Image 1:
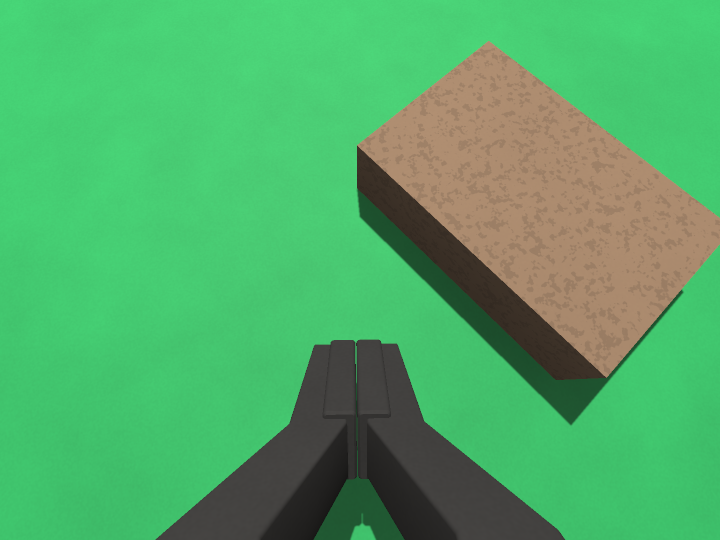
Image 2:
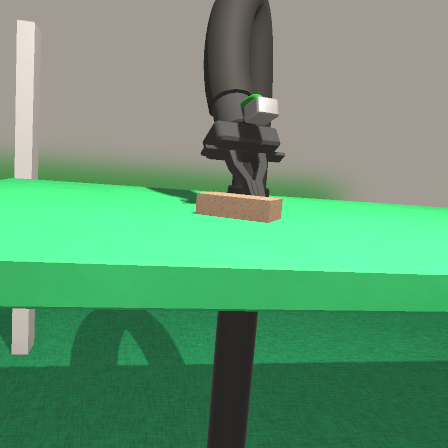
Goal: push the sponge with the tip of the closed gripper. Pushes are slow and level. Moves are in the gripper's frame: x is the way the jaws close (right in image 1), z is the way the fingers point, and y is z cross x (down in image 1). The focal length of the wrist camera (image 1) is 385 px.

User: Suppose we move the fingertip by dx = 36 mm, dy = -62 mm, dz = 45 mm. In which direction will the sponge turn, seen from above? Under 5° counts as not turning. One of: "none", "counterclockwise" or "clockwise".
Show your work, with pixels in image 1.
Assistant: The push goes from (356, 367) to (461, 128).
In image 1, it goes mostly up.
The center of mass is at (521, 205). Projected to the push's height, it's at (525, 201).
The push's line passes left of the center of mass.
Pushing up, left of the center of mass, turns it clockwise.
Answer: clockwise

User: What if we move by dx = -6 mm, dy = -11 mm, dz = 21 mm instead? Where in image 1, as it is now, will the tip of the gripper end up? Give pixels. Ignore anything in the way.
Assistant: (336, 297)

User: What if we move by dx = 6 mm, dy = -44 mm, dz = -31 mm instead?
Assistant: (393, 238)
